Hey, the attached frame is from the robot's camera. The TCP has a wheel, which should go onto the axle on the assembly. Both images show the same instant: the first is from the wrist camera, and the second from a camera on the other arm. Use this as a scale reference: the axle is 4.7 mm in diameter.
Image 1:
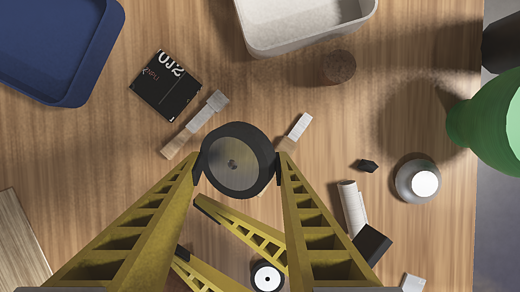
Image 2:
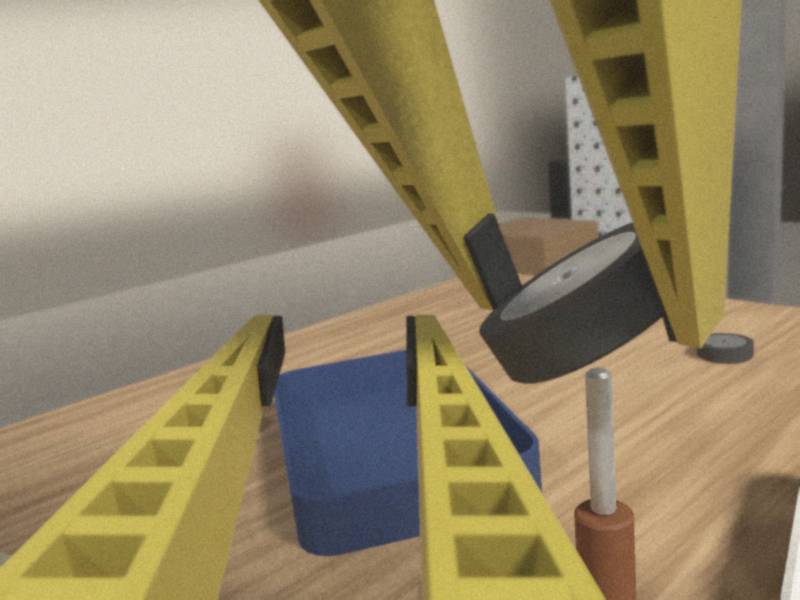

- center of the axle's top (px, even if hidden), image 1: (239, 149)
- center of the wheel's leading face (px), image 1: (242, 156)
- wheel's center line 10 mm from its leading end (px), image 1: (232, 164)
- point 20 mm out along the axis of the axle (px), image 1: (236, 153)
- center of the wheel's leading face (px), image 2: (598, 325)
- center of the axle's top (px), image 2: (597, 370)
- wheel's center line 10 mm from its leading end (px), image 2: (566, 277)
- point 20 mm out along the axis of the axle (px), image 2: (593, 262)
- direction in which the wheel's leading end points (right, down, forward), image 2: [0.57, 0.82, 0.09]
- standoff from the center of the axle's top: 9.6 mm
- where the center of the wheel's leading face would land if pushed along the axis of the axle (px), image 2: (600, 377)
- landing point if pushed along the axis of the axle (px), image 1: (244, 154)

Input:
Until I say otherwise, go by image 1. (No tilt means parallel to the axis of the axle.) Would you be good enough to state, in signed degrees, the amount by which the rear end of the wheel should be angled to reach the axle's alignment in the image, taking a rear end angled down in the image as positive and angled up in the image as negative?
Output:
-16.1°

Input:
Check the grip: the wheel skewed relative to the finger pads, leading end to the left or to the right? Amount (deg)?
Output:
23.8° right

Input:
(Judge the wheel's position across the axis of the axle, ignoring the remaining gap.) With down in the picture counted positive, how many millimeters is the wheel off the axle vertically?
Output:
2.5 mm

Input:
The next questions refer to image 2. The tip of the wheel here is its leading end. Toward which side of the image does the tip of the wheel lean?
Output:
Right

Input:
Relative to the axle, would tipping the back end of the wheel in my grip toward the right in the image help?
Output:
Yes
